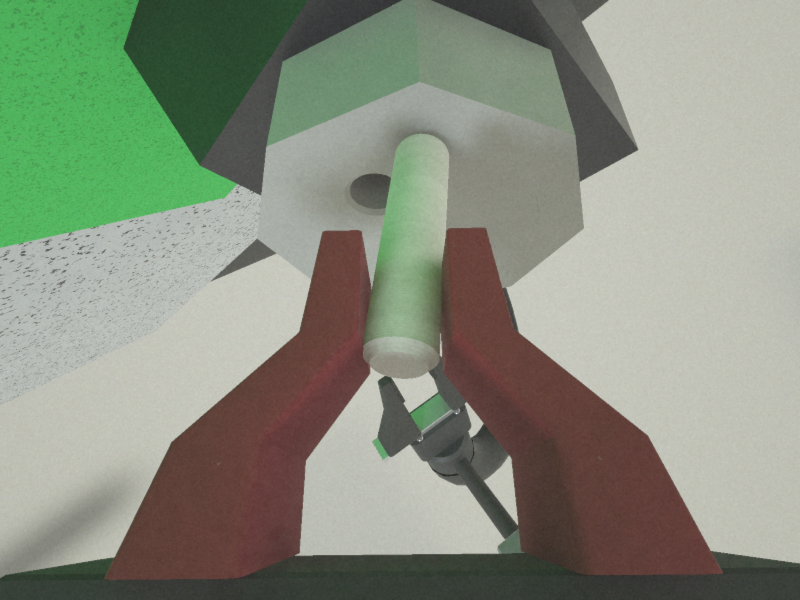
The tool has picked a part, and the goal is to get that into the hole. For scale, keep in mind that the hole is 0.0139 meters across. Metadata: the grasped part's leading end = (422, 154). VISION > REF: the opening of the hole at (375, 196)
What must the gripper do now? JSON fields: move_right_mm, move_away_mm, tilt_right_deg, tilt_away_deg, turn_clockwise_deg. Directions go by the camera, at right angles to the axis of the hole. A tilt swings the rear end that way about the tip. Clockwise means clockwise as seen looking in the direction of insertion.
{"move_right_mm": -11.9, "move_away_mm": 15.4, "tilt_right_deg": 6, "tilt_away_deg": 8, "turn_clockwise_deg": 0}
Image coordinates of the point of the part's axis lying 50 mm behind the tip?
(401, 339)
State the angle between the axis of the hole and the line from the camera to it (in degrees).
49°
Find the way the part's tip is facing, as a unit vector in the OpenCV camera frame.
[0.10, -0.81, 0.58]
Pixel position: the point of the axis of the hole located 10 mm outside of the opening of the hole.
(374, 226)
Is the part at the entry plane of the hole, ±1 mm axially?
yes
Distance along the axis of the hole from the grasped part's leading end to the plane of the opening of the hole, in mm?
1 mm
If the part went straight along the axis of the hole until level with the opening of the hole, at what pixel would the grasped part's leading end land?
(422, 151)
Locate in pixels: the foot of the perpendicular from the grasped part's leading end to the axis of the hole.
(375, 198)
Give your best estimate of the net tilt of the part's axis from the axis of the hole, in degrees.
10°
